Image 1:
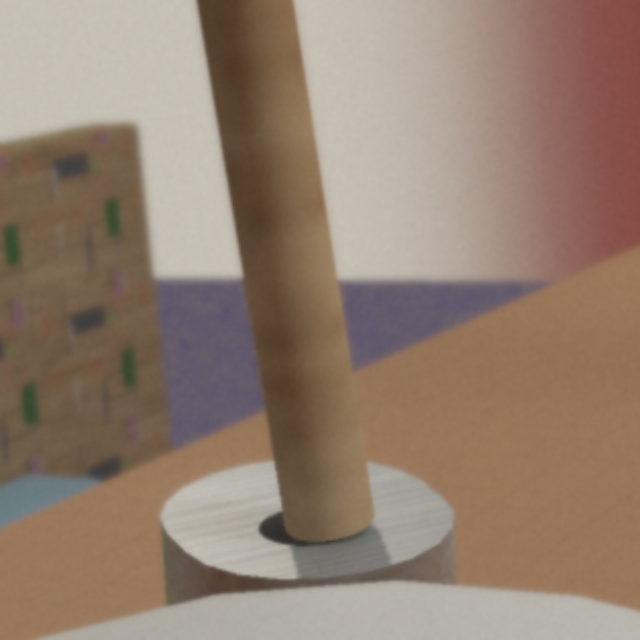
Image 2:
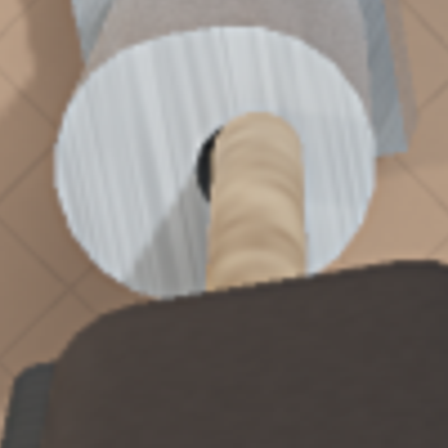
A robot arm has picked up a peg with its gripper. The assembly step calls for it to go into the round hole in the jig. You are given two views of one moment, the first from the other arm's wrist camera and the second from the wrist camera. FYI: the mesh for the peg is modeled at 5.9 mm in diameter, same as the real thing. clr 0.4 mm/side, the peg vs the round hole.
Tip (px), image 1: [330, 520]
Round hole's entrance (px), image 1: [309, 525]
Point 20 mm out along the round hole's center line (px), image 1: [294, 230]
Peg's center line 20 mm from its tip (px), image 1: [282, 231]
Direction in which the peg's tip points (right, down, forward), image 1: [0.14, 0.95, 0.26]
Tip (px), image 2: [258, 154]
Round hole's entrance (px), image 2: [246, 170]
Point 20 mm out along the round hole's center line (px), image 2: [237, 246]
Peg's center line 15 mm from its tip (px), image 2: [257, 234]
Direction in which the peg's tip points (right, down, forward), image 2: [-0.03, -0.44, 0.90]
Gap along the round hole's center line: 0 mm
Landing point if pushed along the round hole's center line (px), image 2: [258, 152]
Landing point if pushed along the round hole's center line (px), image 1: [330, 527]

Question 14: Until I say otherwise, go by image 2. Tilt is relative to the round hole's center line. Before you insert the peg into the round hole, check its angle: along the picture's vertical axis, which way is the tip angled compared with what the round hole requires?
Up

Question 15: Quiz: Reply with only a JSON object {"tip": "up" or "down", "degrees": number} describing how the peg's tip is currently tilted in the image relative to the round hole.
{"tip": "up", "degrees": 6}

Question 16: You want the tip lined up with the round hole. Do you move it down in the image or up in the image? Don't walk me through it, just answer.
Down

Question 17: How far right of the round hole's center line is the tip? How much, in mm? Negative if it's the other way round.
1

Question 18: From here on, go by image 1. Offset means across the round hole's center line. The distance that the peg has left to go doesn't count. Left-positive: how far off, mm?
-1 mm
